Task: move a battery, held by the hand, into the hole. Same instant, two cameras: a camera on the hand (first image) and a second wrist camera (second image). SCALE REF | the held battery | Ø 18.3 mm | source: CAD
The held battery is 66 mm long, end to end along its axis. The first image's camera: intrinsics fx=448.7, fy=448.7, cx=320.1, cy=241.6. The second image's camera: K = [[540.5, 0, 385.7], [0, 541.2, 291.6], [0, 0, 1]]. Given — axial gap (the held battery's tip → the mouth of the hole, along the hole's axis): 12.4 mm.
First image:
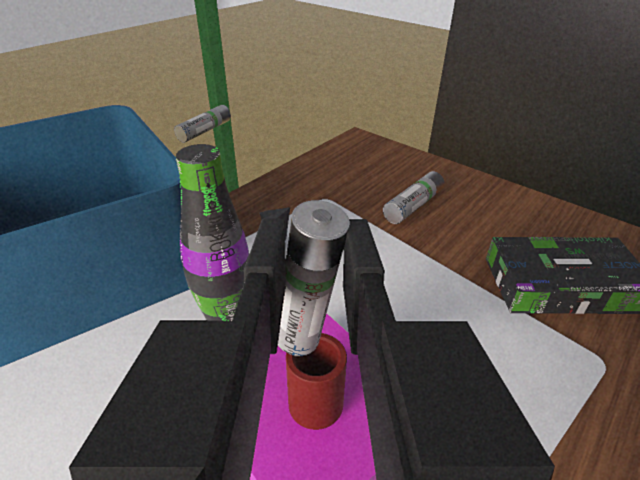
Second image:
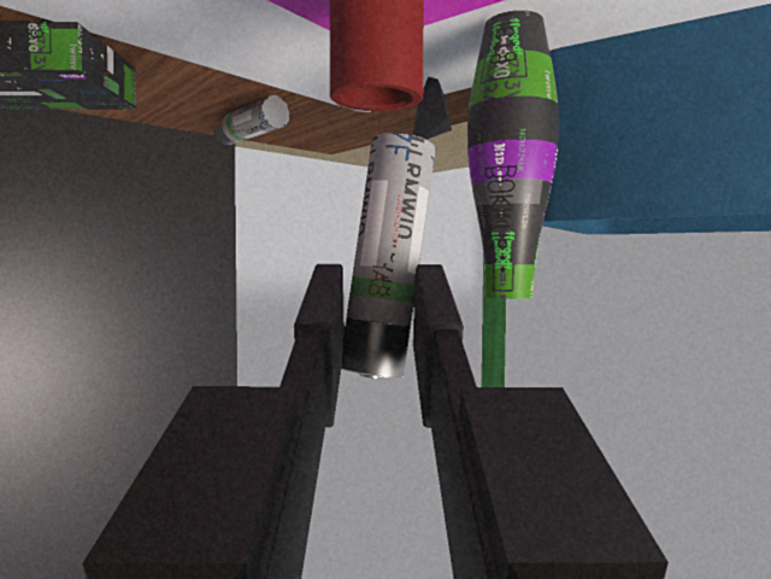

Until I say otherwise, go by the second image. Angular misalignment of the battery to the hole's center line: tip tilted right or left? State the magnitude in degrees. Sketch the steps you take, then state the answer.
Tip at (403, 143)
50 mm back along its center line: (378, 318)
If it were straight, that would be at (402, 319)
The difference has a component of 23.6 px left
At about 3.52 px/mm, that's 23.6 / 3.52 = 6.7 mm
Its tail end leans asin(6.7 / 50) = 8° that way, so its tip points right
Answer: Right, 8°

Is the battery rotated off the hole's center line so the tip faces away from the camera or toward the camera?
Away
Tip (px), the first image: (297, 336)
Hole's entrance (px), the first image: (316, 355)
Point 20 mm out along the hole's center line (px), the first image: (316, 324)
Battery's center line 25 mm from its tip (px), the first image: (305, 298)
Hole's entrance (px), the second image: (376, 98)
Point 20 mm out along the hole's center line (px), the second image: (376, 170)
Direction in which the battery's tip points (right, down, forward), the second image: [0.14, -0.99, 0.05]
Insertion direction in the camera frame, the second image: [0.01, -1.00, -0.06]
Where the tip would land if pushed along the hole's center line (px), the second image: (404, 99)
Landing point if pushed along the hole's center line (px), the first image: (298, 355)

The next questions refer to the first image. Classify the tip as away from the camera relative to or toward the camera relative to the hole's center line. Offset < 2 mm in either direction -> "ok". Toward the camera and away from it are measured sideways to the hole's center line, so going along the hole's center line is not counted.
ok

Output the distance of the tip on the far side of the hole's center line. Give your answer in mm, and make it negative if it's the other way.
0.4
